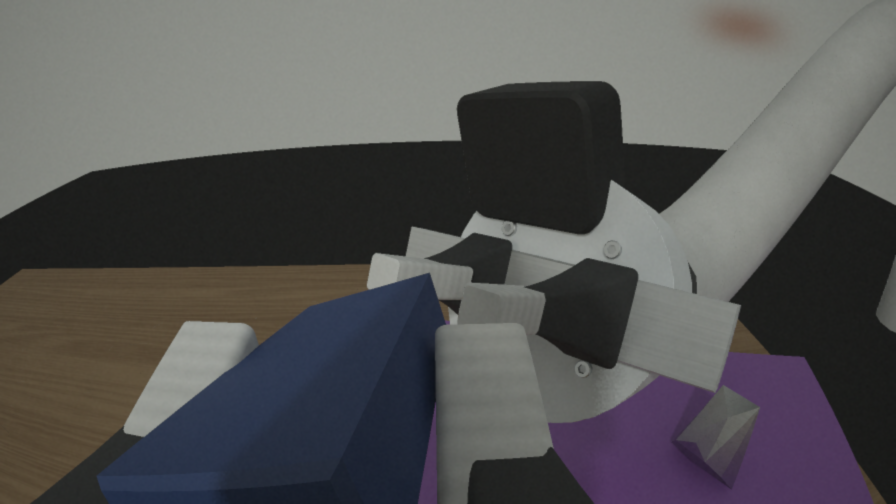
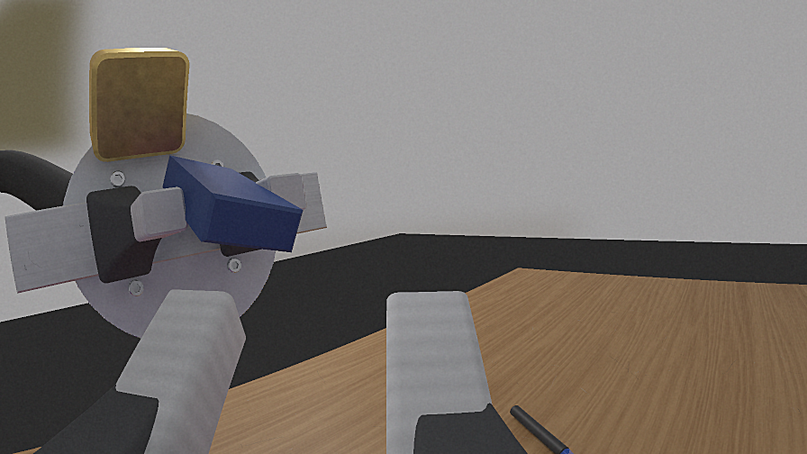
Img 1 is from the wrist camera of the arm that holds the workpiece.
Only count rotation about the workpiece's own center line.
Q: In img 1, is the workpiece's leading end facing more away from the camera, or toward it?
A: Away
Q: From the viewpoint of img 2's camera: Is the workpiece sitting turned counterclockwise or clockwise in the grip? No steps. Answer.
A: Clockwise
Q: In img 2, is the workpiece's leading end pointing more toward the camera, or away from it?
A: Toward
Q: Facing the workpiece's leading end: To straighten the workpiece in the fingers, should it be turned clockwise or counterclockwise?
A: Counterclockwise
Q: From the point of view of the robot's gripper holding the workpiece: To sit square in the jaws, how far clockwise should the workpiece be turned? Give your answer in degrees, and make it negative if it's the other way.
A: +16
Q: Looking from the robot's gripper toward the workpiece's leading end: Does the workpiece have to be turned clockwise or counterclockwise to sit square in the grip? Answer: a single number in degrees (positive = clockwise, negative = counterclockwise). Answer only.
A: +16
